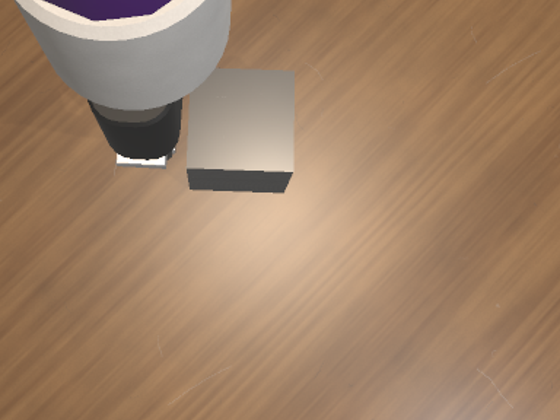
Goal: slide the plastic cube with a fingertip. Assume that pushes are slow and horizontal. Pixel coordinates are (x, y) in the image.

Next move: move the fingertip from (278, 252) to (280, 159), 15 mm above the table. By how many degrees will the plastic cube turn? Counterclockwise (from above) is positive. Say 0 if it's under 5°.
37
